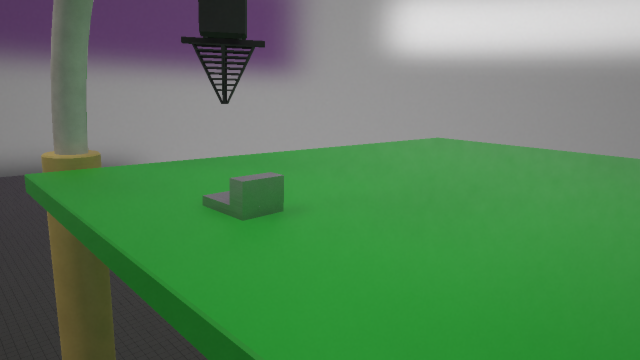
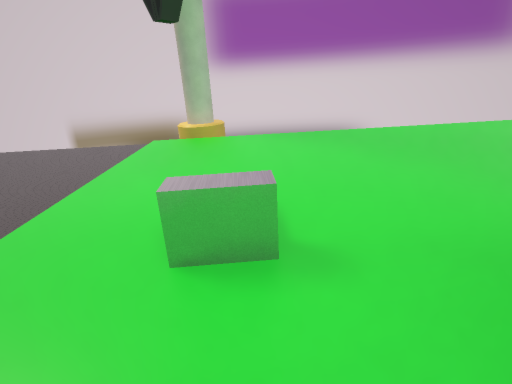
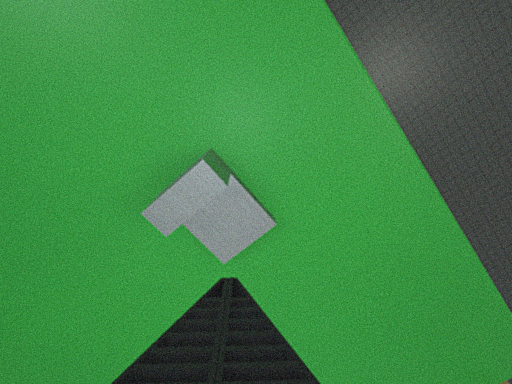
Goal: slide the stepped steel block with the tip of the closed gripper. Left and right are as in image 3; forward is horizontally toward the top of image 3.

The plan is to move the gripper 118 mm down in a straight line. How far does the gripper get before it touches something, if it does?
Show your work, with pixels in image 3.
Path of the gripper's tip: (229, 288) to (239, 194)
Height above the table: 122 mm to 4 mm
After 110 mm, a finger hits the stepped steel block at (235, 191).
Answer: About 110 mm
